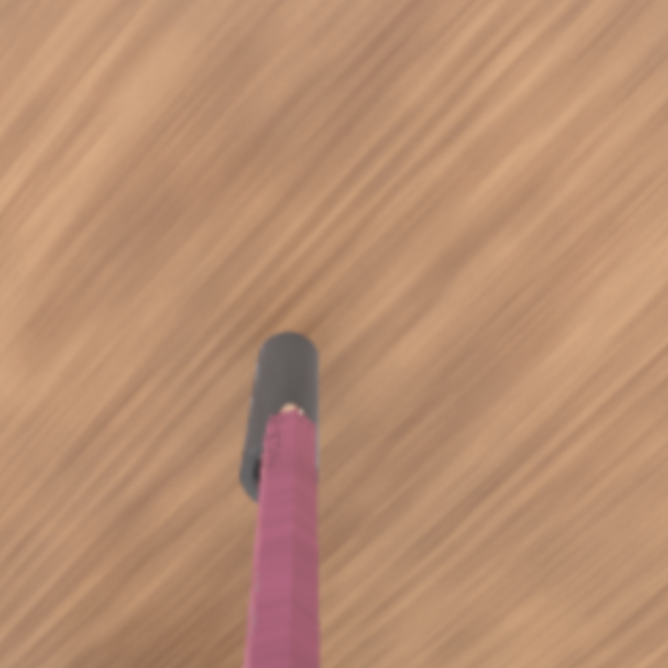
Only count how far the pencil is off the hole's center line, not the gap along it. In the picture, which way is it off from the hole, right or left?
right
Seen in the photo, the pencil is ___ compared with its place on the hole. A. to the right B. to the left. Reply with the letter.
A
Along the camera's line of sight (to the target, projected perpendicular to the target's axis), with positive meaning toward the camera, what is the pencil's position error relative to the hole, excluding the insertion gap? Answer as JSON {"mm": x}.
{"mm": 13}
